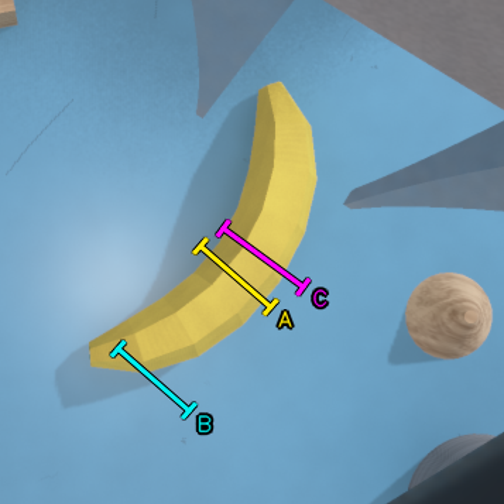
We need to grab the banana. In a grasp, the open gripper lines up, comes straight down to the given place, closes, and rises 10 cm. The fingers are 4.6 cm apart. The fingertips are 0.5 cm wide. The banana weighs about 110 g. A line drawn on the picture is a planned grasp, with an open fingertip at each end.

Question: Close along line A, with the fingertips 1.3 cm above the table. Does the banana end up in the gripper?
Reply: Yes
